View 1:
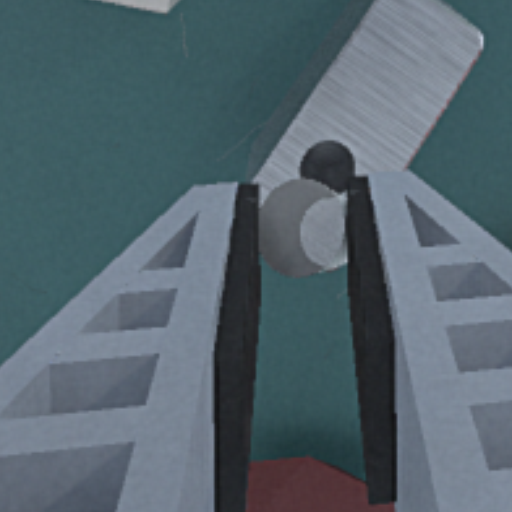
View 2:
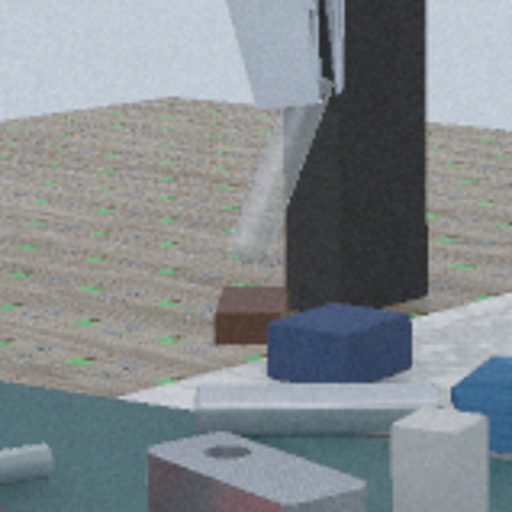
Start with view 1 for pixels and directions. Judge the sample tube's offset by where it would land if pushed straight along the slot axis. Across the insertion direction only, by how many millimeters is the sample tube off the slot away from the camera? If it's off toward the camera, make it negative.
-4.5 mm

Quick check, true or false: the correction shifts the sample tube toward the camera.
False

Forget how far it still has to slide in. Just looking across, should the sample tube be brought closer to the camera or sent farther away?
farther away

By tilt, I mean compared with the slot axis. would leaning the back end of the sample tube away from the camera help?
yes

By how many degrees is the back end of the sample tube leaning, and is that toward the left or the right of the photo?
4.2°, toward the left.

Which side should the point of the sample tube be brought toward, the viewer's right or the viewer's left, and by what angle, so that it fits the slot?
The viewer's left, 4.2°

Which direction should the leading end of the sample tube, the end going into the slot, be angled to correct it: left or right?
left
